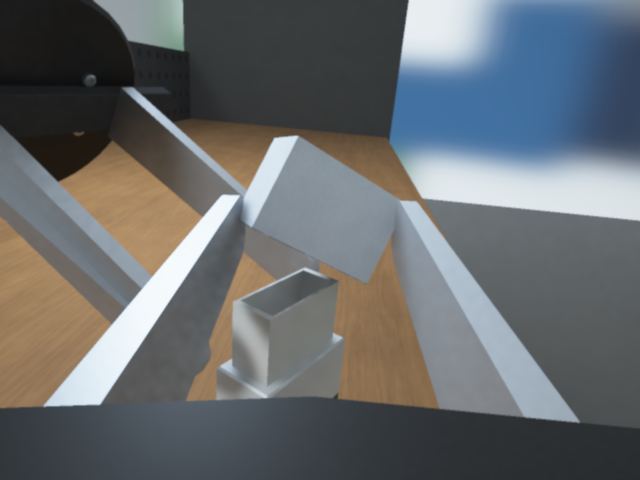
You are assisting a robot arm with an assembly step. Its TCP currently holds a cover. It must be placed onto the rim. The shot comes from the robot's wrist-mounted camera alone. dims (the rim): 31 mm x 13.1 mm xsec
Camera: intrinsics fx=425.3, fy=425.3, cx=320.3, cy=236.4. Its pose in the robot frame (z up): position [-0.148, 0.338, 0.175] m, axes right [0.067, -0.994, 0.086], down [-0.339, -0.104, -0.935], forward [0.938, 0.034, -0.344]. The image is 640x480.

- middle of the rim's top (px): [289, 290]
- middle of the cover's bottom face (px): [299, 250]
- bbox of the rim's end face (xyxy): [232, 267, 339, 320]
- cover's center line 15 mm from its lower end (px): [323, 203]
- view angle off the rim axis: 62 degrees
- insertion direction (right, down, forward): [-0.09, 0.93, 0.34]
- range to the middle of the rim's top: 12.1 cm
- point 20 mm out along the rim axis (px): [294, 223]
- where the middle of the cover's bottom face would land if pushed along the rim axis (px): [297, 283]
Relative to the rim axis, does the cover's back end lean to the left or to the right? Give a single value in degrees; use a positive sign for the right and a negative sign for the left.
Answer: +23
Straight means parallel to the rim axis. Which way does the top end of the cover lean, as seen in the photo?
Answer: Right
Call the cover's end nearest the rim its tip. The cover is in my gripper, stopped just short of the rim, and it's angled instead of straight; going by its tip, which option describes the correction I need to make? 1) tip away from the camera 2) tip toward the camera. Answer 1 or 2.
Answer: 1
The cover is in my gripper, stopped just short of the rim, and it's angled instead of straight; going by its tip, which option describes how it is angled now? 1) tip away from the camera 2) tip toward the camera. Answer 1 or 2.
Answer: 2
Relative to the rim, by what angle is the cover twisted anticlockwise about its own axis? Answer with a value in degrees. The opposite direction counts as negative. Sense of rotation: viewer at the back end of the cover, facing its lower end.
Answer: -34
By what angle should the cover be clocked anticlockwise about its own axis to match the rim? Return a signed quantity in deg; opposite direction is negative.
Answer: +34
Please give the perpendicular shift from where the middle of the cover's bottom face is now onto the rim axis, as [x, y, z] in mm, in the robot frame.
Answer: [-4.6, 1.6, 0.0]
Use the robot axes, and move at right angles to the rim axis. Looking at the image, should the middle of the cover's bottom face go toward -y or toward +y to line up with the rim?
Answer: +y
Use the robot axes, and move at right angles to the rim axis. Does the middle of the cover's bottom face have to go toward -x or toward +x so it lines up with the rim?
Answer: -x
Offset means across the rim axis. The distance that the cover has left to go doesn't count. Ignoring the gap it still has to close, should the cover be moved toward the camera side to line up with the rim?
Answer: Yes
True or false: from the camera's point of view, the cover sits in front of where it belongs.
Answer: False
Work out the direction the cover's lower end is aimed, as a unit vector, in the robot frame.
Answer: [-0.35, 0.36, -0.86]
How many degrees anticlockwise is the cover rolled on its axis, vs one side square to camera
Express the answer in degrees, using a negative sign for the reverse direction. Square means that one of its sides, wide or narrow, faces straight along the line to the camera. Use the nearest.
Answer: +24
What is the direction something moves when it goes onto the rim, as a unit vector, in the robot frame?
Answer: [0.00, 0.00, -1.00]
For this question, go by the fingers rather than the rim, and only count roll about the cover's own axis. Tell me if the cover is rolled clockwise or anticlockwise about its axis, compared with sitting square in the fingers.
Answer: anticlockwise
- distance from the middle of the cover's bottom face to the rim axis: 4.9 mm
